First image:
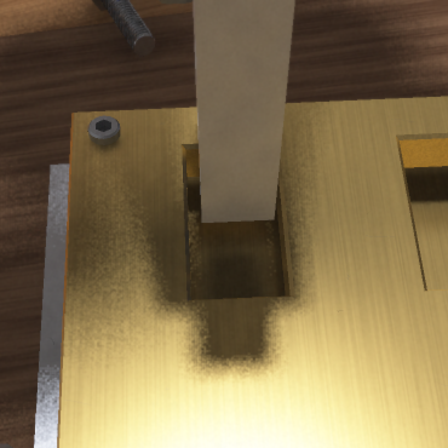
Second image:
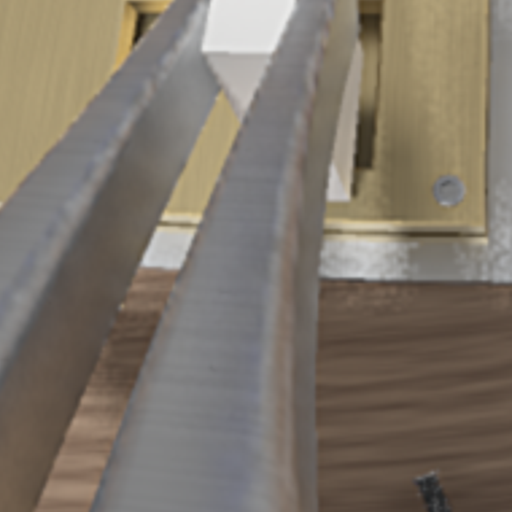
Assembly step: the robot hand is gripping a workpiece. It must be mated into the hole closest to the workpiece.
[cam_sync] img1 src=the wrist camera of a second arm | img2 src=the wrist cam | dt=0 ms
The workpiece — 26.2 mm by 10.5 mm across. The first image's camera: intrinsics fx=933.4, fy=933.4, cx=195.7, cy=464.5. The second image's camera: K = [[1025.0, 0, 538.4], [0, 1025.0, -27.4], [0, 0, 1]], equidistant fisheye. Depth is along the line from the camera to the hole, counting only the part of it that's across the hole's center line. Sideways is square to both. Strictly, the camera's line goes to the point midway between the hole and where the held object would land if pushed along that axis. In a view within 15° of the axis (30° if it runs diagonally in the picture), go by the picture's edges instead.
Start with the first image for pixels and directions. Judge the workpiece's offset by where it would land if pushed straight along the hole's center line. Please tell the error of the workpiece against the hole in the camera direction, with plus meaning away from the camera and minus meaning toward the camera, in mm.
+9 mm
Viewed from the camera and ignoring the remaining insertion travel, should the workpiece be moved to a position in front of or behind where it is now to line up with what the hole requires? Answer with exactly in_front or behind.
in_front
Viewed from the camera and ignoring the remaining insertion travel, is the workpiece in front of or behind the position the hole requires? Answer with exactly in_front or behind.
behind
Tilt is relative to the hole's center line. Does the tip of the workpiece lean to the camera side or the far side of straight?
It leans to the far side, by 9°.
